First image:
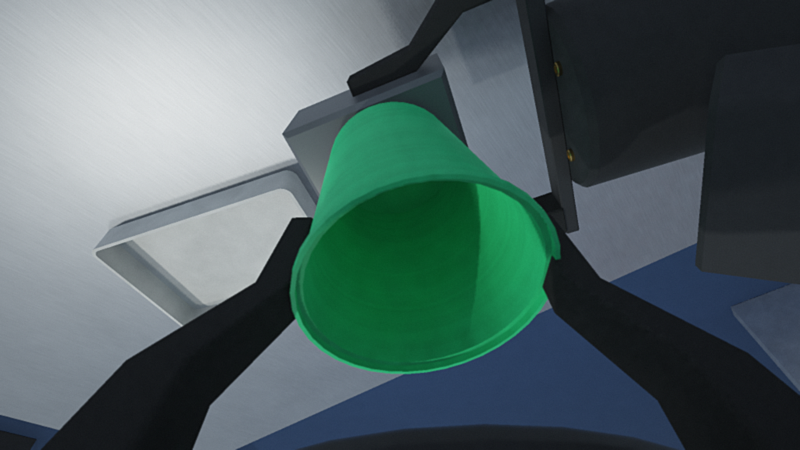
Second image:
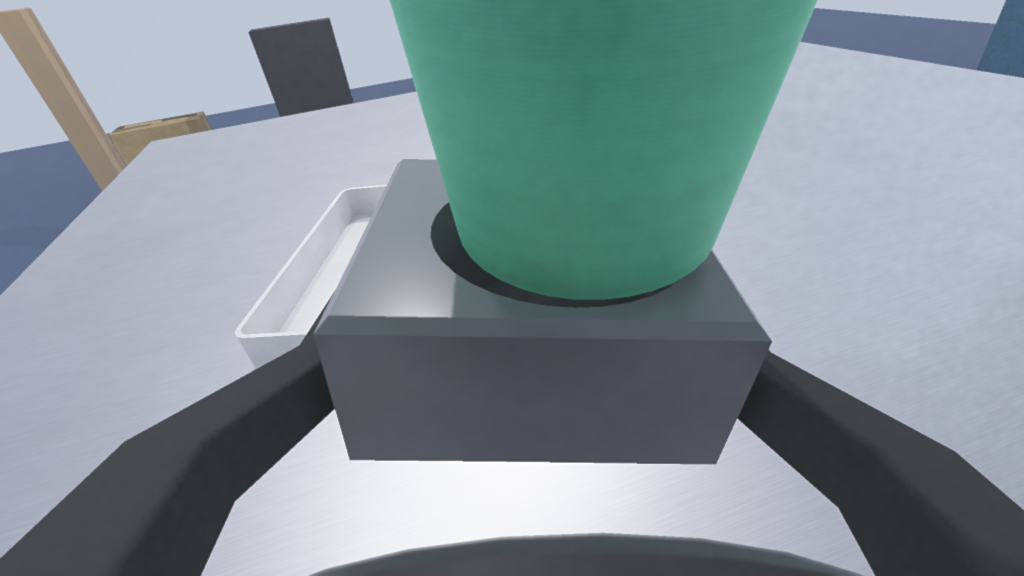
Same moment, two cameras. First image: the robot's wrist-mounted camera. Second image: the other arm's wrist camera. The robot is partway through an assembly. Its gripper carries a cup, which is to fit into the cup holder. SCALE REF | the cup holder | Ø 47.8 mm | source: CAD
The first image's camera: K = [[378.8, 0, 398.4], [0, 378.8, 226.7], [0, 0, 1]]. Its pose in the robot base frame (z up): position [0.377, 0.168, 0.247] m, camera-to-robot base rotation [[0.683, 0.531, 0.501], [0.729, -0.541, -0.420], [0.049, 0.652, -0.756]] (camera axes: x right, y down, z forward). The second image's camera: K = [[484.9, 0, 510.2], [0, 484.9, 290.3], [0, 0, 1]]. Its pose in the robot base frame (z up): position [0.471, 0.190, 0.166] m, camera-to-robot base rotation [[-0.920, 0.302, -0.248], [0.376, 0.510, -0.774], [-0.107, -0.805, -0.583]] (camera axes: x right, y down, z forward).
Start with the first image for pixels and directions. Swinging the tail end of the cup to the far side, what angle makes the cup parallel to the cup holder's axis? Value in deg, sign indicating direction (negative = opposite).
-2

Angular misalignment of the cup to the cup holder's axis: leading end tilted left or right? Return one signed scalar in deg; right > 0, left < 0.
-8

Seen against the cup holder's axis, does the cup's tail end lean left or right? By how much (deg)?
right, 8°

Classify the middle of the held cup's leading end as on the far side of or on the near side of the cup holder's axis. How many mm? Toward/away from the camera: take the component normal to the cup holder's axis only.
near side, 3.6 mm
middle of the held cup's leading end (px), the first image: (392, 163)
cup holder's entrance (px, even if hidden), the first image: (395, 168)
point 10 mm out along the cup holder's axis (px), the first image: (395, 180)
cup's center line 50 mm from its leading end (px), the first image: (416, 247)
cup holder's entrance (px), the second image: (560, 227)
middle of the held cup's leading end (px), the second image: (583, 212)
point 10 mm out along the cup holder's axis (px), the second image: (565, 176)
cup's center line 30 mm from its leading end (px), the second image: (591, 30)
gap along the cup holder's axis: 3.3 mm
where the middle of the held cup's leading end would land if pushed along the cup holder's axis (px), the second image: (581, 229)
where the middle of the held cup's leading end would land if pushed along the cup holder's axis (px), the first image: (392, 159)
